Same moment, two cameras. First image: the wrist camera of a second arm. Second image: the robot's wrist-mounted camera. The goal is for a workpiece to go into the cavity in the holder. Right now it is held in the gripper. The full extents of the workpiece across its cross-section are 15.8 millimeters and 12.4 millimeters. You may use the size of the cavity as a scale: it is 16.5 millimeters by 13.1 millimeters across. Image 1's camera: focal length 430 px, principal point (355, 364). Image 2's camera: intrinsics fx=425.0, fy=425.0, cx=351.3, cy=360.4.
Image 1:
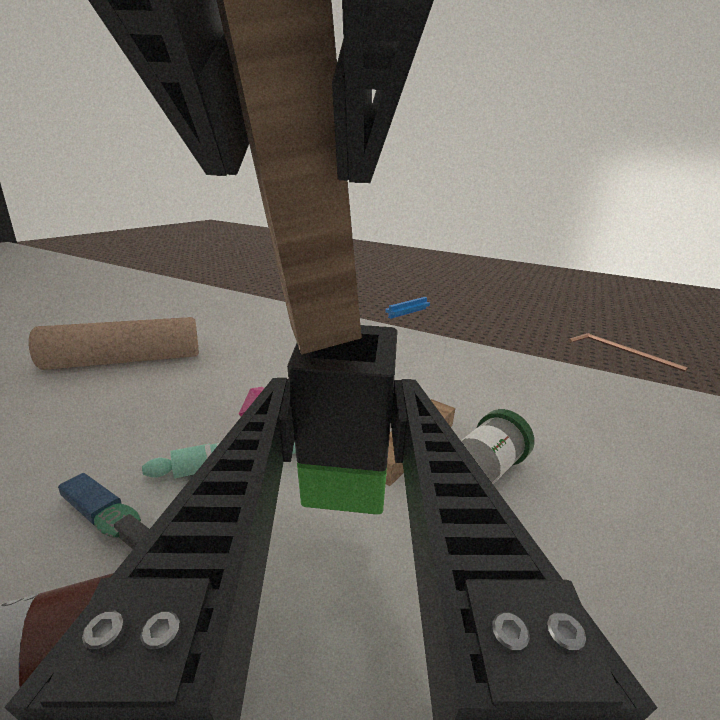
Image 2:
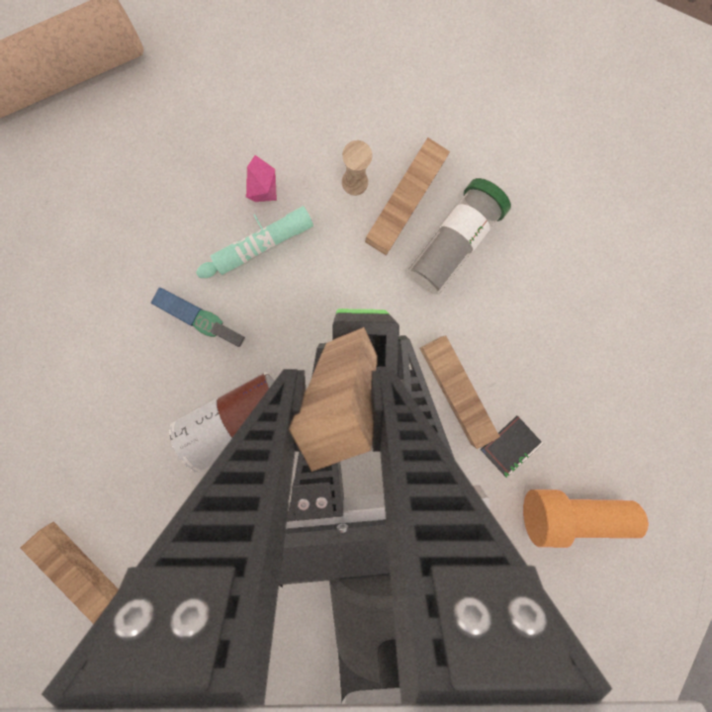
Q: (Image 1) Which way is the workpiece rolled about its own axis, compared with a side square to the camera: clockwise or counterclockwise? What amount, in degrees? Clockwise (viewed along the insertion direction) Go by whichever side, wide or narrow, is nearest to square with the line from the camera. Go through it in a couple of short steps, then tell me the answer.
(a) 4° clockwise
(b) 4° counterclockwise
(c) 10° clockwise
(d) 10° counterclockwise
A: Across its tip, its midline runs from (296, 340) to (354, 324)
Square to the camera, that would run from (295, 337) to (355, 327)
So it's rolled about 10° counterclockwise
=> d
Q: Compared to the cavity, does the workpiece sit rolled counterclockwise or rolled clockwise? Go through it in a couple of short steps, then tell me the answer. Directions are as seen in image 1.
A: Across its tip, its midline runs from (296, 340) to (354, 324)
Matched to the cavity, that would run from (295, 332) to (355, 332)
So it's rolled about 25° counterclockwise
=> Counterclockwise
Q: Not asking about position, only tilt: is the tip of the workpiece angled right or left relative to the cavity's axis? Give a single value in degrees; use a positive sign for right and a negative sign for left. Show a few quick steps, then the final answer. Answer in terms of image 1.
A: Tip at (325, 332)
50 mm back along its center line: (290, 117)
If it were straight, that would be at (318, 110)
The difference has a component of 26.1 px left
At about 5.36 px/mm, that's 26.1 / 5.36 = 4.9 mm
Its rear end leans asin(4.9 / 50) = 6° that way, so its tip points right
=> 6
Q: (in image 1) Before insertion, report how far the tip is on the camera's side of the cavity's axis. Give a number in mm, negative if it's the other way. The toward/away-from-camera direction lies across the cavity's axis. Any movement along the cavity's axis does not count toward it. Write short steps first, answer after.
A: Tip at (325, 332), cavity at (345, 345)
Gap along the axis ≈ 3.1 mm
Pushed straight in, it lands at (325, 342)
Its miss has a component of 3.8 px farther from the camera
Scale that way ≈ 2.07 px/mm
Offset = 3.8 / 2.07 = 1.8 mm
=> -1.8
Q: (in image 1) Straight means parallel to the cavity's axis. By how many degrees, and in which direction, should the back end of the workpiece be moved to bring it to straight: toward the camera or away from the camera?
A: 7°, away from the camera
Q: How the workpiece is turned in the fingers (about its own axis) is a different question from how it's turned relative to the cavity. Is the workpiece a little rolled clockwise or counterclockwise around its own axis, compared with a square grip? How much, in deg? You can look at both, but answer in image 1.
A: 24° counterclockwise
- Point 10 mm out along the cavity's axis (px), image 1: (345, 312)
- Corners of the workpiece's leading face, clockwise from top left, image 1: (290, 326), (346, 311), (361, 338), (301, 354)
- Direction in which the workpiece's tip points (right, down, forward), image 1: [0.08, 0.73, 0.68]
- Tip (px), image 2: (351, 349)
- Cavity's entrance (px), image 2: (365, 350)
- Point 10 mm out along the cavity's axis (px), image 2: (366, 355)
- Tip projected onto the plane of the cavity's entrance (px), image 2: (351, 347)
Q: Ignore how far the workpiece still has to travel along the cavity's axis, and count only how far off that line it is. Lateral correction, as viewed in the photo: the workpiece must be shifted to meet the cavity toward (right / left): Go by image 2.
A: Right
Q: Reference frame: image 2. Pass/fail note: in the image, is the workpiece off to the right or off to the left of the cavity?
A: Off to the left
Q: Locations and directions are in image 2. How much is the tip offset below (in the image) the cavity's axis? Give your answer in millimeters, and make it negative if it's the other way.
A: -1.1
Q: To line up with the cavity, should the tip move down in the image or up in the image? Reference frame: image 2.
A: Down
